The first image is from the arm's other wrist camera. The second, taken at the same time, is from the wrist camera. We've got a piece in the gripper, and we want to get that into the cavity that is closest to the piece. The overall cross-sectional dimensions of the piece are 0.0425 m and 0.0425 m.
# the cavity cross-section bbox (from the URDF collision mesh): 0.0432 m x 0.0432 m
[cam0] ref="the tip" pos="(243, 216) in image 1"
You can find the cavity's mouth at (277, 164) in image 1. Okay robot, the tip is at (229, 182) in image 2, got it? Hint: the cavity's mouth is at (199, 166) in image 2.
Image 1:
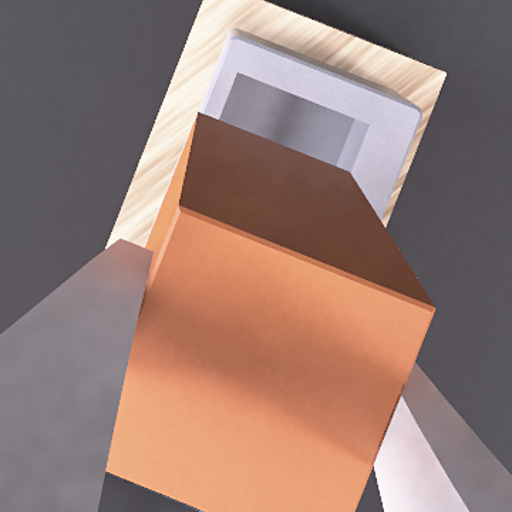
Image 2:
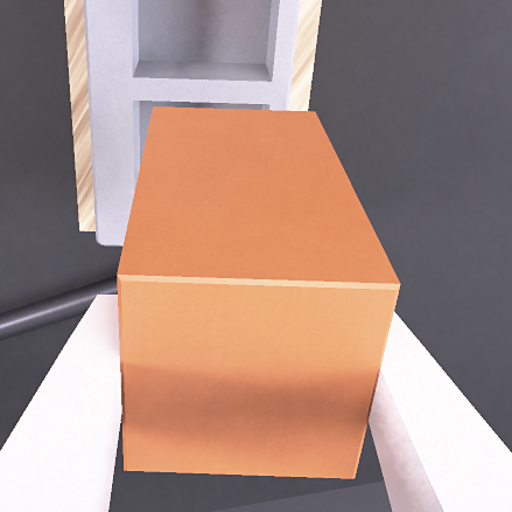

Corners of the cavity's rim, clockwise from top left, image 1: (237, 72), (369, 124), (317, 256), (185, 203)
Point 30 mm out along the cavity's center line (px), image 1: (285, 191)
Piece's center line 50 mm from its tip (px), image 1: (249, 294)
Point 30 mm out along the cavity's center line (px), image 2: (198, 206)
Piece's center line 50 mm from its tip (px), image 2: (237, 279)
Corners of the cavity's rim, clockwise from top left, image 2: (133, 100), (270, 104), (258, 226), (135, 222)
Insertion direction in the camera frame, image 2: [0.02, -0.51, 0.86]
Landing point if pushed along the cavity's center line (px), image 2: (225, 140)
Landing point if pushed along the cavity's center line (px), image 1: (241, 182)

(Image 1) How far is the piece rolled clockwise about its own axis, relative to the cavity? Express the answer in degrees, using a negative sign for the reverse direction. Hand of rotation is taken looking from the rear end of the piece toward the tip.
0

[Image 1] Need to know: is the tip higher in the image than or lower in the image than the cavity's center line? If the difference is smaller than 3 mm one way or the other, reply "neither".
Lower

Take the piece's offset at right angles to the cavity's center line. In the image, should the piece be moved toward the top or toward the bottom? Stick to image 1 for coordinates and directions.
Top

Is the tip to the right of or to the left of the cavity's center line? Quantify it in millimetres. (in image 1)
Left, 11.0 mm

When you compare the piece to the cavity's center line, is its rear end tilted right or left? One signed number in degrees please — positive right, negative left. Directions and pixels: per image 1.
0

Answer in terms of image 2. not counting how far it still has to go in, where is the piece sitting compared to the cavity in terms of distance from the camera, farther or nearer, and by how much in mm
nearer, 8.5 mm

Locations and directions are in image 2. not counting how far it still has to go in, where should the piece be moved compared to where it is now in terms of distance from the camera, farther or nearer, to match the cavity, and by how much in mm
farther, 8.5 mm
